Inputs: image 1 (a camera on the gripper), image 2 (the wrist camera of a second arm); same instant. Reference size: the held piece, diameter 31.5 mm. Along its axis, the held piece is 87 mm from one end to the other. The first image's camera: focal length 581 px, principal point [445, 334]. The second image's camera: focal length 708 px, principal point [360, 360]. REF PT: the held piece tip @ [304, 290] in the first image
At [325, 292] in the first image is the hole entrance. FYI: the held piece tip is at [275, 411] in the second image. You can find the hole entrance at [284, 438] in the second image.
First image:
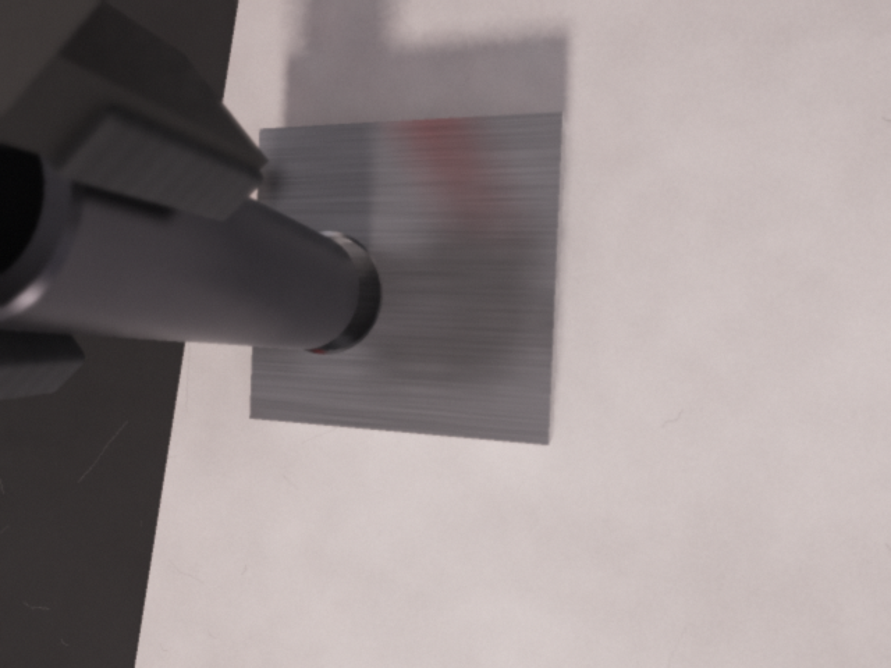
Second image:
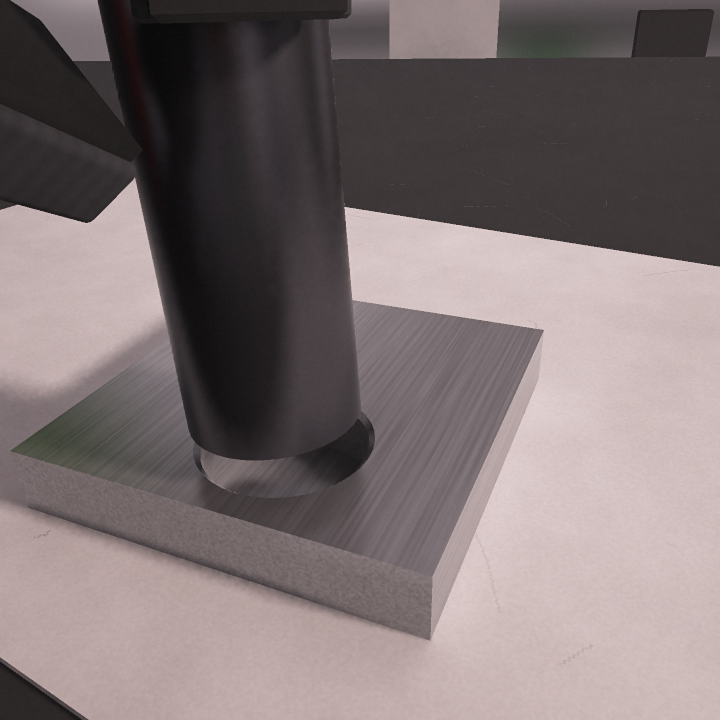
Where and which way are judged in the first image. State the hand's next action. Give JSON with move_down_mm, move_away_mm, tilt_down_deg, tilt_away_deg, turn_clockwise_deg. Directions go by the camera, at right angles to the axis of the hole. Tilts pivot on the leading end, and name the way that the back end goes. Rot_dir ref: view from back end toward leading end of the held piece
{"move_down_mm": -0.3, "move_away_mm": -2.3, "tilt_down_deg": 4, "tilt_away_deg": 1, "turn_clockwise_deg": 0}
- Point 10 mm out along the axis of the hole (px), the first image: [307, 290]
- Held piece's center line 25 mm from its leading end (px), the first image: [252, 276]
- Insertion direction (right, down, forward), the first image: [0.26, 0.00, 0.97]
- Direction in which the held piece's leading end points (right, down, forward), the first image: [0.23, 0.06, 0.97]
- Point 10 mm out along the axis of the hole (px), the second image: [280, 394]
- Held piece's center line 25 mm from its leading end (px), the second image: [256, 282]
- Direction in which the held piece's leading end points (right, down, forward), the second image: [0.07, 0.89, 0.44]
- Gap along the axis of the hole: 7.7 mm
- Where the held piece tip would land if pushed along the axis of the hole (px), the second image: [278, 445]
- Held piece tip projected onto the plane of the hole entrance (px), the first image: [317, 292]
